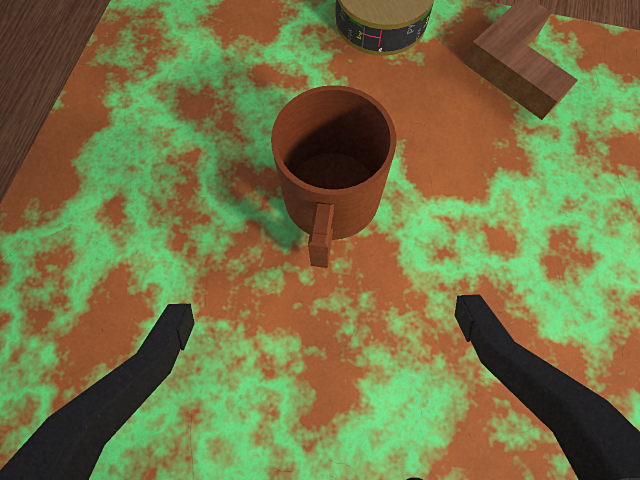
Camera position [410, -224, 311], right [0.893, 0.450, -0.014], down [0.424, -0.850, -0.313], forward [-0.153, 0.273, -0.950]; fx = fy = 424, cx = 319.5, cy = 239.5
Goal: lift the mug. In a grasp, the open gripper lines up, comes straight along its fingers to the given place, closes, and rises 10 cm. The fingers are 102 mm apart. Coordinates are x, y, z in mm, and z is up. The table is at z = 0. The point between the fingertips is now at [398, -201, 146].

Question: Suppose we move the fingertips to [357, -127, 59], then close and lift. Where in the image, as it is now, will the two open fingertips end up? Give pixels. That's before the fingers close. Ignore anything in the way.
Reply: [240, 202] and [398, 197]

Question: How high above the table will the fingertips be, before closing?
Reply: 59 mm

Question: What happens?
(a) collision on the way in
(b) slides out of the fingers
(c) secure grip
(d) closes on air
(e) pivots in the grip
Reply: c

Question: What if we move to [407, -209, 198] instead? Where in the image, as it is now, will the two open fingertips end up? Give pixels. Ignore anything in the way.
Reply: [148, 324] and [535, 312]

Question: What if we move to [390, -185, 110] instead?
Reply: [218, 285] and [429, 279]

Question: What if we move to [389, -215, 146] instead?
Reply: [154, 334] and [421, 326]

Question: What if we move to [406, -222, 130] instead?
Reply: [194, 372] and [445, 365]

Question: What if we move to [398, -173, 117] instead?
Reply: [242, 269] and [459, 262]

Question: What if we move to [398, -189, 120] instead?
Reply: [224, 296] and [449, 289]

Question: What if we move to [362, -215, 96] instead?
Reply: [148, 320] and [350, 314]
